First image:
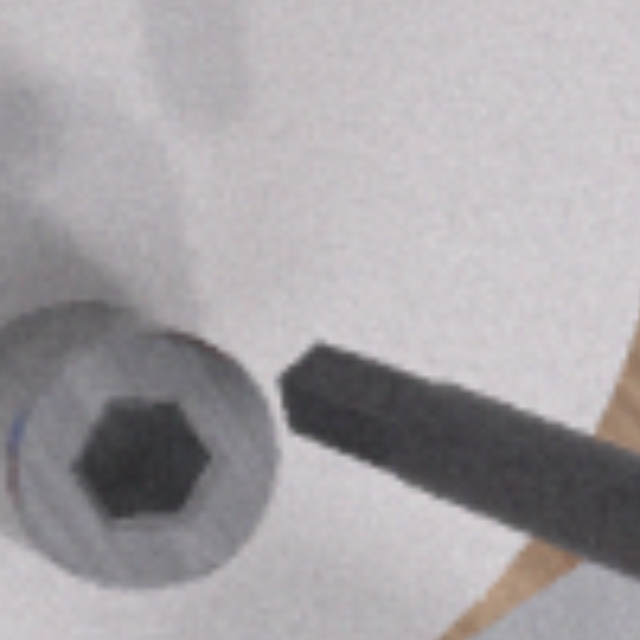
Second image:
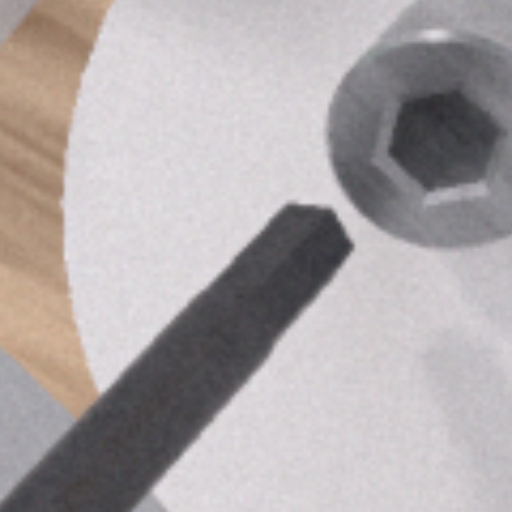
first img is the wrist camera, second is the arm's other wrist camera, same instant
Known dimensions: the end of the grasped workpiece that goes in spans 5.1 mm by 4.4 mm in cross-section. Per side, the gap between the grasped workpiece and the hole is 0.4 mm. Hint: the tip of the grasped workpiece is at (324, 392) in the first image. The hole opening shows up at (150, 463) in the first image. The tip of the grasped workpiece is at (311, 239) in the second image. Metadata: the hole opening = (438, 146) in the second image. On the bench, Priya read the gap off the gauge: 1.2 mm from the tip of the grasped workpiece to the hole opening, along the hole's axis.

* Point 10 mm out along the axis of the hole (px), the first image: (249, 512)
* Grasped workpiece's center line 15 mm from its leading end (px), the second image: (185, 377)
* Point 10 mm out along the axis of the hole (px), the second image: (363, 236)
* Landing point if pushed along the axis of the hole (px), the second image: (320, 229)
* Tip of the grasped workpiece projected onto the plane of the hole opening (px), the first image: (312, 386)
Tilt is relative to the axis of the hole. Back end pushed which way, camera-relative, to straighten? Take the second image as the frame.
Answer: Toward the camera.
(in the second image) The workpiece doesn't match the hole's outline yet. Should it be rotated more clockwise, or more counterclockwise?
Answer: It should be rotated more counterclockwise.
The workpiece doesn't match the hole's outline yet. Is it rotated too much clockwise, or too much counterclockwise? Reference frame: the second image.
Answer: It's rotated too much clockwise.
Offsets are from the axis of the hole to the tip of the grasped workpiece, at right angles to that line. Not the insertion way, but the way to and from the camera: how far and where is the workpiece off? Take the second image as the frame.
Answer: 8 mm too far from the camera
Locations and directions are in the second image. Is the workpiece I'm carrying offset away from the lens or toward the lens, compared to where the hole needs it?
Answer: It's offset away from the lens.
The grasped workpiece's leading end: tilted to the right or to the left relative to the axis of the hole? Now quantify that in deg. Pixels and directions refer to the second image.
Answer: Right, 1 deg
